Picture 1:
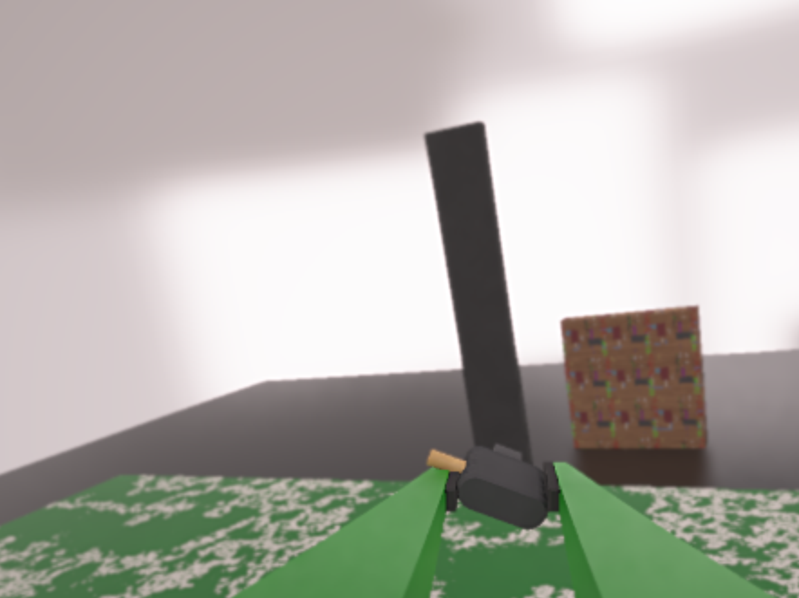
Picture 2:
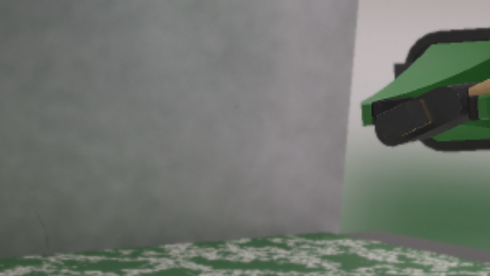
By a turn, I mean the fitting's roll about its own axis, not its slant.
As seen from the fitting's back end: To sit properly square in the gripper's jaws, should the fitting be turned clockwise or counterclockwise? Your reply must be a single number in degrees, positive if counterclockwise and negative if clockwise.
21
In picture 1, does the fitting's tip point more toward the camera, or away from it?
away
